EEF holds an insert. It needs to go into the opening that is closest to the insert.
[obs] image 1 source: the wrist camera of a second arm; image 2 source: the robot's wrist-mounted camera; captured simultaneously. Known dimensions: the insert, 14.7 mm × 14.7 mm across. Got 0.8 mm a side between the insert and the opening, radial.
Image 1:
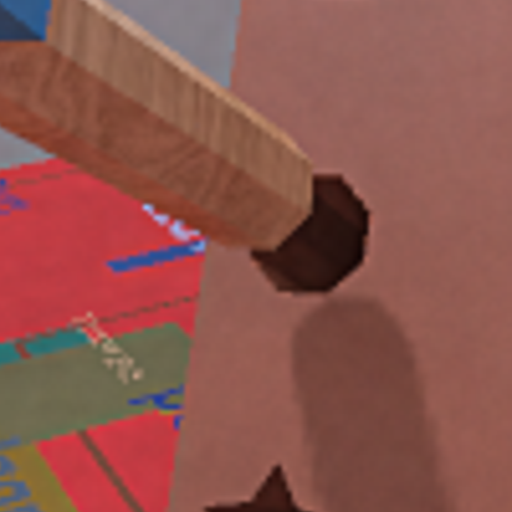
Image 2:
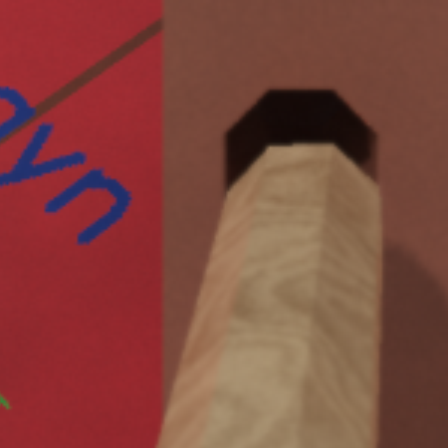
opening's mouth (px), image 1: (308, 234)
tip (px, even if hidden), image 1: (259, 192)
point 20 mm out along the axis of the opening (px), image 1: (256, 194)
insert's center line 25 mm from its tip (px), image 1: (165, 133)
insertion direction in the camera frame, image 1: [0.35, 0.24, 0.91]
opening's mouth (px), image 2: (301, 166)
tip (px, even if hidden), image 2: (305, 218)
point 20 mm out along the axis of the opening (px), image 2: (304, 225)
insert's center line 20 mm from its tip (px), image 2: (294, 290)
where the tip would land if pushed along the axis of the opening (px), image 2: (302, 162)
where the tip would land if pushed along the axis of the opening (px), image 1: (310, 230)
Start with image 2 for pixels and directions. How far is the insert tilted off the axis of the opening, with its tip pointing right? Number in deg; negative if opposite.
4
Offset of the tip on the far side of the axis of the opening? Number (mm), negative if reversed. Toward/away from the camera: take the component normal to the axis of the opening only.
-0.4
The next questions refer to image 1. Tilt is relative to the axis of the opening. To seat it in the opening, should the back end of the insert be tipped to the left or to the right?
right
